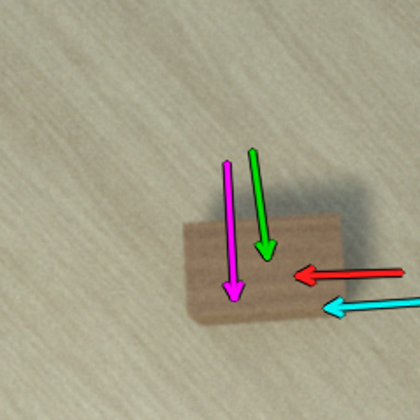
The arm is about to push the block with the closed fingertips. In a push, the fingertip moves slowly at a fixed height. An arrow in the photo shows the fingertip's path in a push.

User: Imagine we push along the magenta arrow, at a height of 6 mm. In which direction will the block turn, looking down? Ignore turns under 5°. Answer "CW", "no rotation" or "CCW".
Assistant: CCW

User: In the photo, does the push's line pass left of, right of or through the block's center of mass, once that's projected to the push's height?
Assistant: Left of it

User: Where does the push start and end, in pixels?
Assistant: From (226, 163) to (234, 298)
